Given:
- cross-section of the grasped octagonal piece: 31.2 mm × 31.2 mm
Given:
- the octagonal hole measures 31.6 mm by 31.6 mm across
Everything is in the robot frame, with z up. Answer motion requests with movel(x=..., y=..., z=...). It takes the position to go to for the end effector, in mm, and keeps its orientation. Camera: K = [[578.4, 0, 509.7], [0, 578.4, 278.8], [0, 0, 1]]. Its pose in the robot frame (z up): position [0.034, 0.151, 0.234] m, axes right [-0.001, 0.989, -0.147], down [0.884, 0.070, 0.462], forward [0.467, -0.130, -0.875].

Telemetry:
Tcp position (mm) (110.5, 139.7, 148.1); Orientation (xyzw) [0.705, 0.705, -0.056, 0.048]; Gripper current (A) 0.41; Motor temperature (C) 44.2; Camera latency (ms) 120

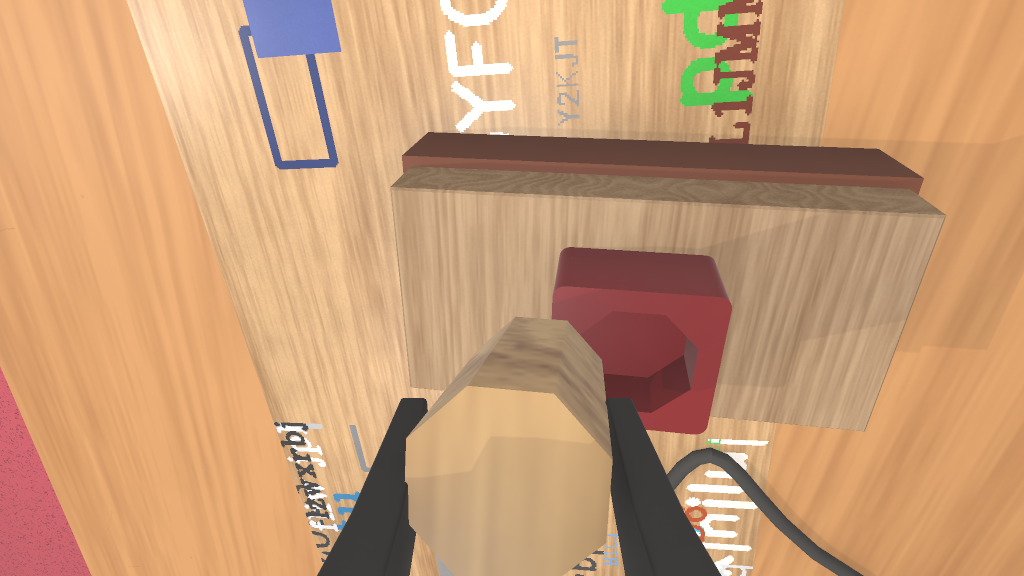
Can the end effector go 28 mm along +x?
movel(x=138.5, y=139.7, z=148.1)
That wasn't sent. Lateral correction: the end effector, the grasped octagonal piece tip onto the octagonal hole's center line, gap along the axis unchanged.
movel(x=111.4, y=163.9, z=148.1)
